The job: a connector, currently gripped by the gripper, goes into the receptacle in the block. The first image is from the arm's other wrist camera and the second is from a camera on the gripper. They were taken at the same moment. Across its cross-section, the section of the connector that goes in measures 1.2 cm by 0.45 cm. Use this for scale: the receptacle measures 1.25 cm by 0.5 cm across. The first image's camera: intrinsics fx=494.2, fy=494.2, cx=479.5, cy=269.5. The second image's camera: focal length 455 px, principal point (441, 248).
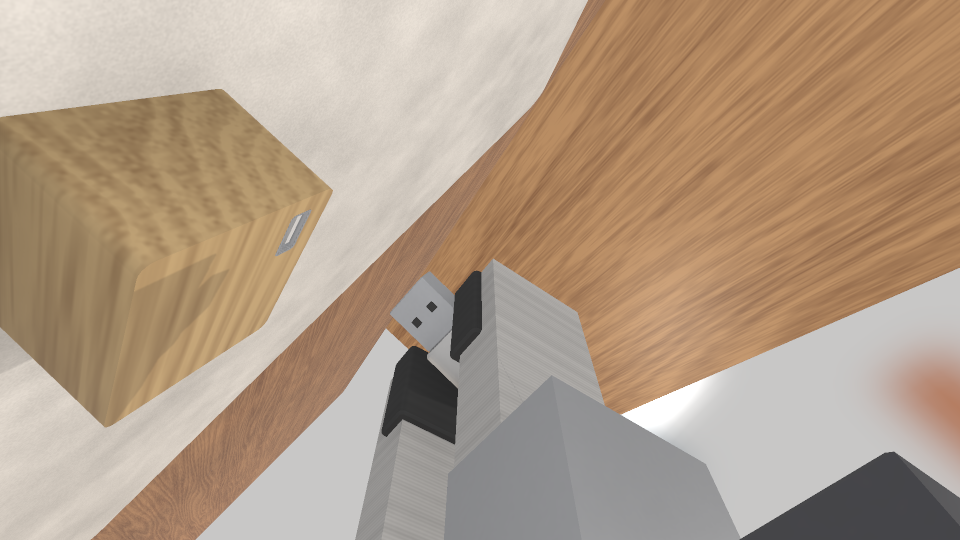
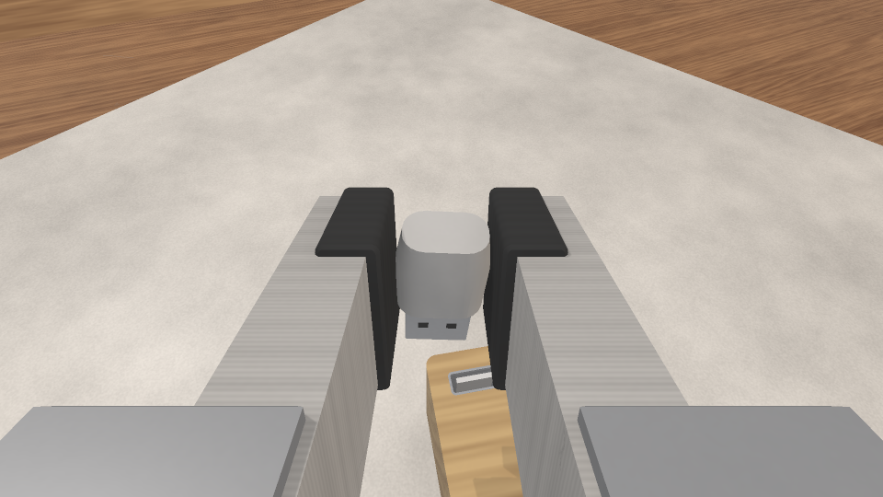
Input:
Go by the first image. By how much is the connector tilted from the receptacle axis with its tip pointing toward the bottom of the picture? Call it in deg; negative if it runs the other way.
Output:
-1
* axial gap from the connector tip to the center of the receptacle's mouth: 29 mm
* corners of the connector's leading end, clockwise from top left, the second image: (406, 319), (465, 321), (466, 340), (405, 339)
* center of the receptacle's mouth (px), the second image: (475, 379)
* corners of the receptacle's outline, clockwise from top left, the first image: (293, 218), (309, 210), (292, 246), (276, 254)
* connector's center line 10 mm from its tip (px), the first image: (442, 325)
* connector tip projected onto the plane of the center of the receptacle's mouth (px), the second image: (434, 387)
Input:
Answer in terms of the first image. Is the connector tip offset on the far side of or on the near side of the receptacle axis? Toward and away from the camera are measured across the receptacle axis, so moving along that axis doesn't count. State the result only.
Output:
near side
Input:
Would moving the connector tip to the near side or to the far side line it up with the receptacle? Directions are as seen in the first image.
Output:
far side
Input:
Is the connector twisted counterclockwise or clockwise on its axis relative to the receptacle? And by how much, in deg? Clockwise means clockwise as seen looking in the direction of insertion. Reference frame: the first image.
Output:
11 degrees clockwise
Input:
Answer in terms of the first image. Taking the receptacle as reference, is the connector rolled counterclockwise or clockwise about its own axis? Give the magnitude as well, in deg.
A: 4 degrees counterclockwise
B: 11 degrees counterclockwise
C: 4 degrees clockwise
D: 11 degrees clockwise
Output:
D
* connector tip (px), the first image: (409, 292)
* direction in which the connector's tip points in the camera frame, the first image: [-0.72, -0.69, 0.01]
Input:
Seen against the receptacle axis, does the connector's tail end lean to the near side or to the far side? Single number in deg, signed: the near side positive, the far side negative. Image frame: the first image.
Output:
-1
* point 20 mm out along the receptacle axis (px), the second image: (483, 342)
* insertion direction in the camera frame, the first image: [-0.74, -0.67, 0.03]
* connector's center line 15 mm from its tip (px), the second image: (440, 287)
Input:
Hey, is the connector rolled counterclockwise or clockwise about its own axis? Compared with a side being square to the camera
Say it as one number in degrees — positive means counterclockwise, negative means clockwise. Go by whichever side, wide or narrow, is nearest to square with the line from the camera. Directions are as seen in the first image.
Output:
+32
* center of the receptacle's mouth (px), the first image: (292, 233)
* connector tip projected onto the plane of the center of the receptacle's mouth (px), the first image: (308, 200)
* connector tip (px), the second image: (435, 329)
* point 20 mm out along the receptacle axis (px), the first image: (357, 292)
